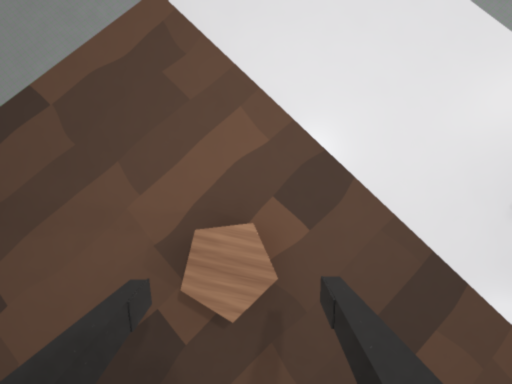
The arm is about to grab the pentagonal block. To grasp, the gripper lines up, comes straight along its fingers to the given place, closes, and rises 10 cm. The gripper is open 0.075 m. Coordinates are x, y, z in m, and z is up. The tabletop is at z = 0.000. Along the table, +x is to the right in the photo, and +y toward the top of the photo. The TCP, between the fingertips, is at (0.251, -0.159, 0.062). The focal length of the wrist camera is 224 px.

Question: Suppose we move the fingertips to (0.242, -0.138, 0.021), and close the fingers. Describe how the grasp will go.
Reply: It's held firmly, and lifts cleanly.

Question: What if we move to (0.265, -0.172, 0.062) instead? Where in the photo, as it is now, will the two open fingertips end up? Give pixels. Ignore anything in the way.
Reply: (180, 323) and (353, 321)

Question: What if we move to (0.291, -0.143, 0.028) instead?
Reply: (245, 247) and (369, 245)
